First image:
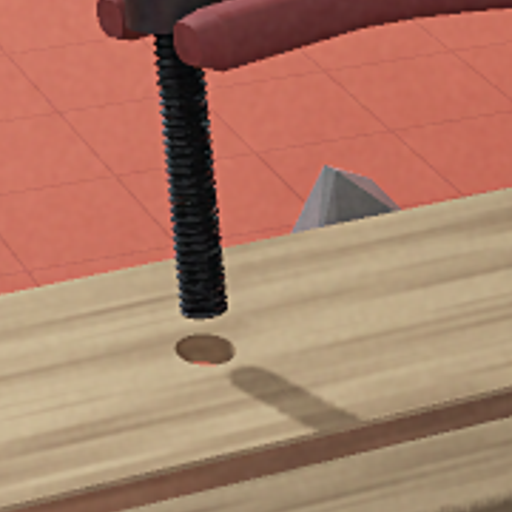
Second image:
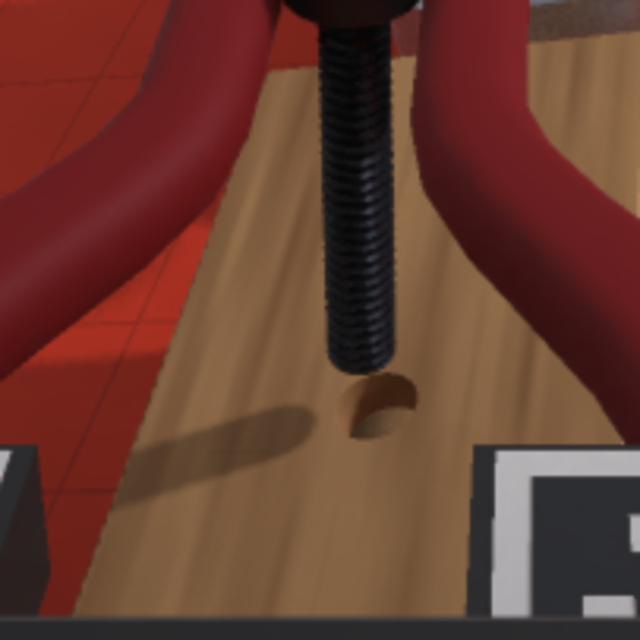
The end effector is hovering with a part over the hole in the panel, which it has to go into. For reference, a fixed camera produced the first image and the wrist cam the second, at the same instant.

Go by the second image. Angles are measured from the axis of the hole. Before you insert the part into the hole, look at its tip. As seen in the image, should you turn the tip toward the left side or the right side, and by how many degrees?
The right side, 12 degrees
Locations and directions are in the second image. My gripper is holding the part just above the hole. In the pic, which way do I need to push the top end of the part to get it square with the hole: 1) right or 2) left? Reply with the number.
2
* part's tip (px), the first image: (203,311)
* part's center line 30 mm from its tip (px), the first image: (175,22)
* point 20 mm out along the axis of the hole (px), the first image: (214,173)
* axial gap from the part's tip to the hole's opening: 4.6 mm
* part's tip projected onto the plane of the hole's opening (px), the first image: (201,350)
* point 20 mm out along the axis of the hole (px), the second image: (309,184)
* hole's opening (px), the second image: (375,405)
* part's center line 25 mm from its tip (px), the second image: (354,54)
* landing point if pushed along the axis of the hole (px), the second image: (376,400)
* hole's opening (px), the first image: (205,349)
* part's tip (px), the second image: (361,352)
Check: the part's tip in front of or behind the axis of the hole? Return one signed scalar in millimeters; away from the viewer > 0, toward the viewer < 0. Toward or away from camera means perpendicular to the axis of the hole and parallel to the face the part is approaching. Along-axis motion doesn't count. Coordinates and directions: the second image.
0.4
